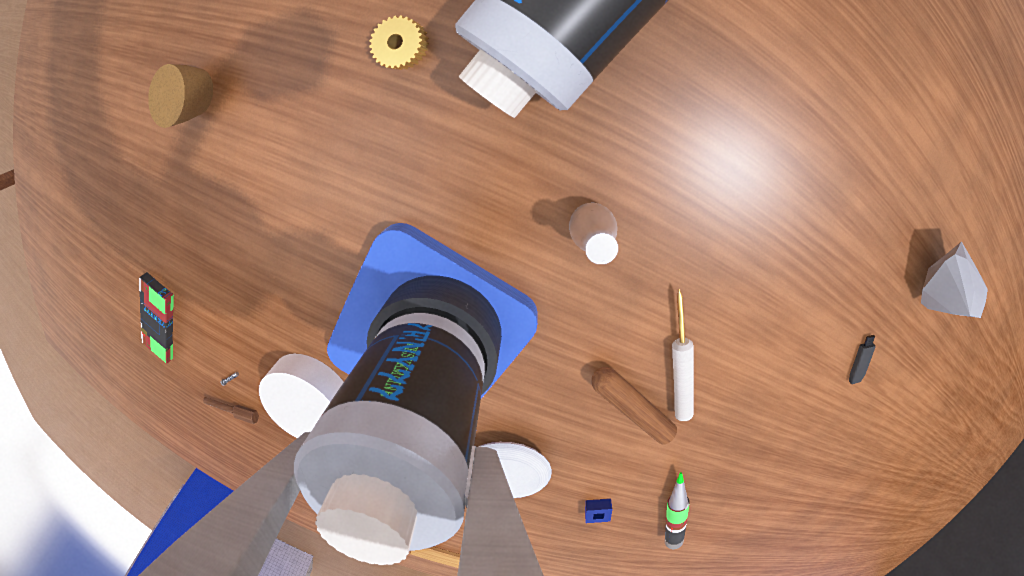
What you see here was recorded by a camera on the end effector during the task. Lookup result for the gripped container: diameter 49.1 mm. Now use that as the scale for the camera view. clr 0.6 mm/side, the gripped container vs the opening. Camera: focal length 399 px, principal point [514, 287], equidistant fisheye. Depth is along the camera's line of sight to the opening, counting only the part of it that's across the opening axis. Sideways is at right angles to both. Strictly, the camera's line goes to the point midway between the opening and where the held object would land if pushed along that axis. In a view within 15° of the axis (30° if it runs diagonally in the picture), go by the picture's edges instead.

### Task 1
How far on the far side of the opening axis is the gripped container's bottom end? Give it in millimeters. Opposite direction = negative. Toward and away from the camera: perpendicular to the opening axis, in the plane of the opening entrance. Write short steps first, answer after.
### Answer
Leading end at [427, 364], opening at [429, 357]
Gap along the axis ≈ 4.7 mm
Pushed straight in, it lands at [430, 357]
Its miss has a component of 0.1 px towards the camera
Scale that way ≈ 1.77 px/mm
Offset = 0.1 / 1.77 = 0.1 mm
Final answer: -0.1
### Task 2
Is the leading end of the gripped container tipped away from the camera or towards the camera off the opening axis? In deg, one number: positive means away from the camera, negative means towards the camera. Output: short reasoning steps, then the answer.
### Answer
If it were straight, the gripped container would be seen about 40° from end-on
It's seen about 33° from end-on
Its rear end leans 40 - 33 = 7° towards the camera, so its leading end points away from the camera
Final answer: 7
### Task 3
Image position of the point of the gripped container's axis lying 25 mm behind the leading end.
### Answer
[413, 398]
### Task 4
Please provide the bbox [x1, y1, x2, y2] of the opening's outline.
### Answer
[375, 307, 487, 401]
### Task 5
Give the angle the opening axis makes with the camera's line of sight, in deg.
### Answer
39
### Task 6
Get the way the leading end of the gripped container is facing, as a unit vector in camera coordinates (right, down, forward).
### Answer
[0.01, -0.33, 0.94]
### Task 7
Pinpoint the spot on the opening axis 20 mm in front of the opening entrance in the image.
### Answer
[418, 387]
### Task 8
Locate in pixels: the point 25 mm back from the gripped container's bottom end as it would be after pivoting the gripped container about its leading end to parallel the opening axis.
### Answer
[412, 404]
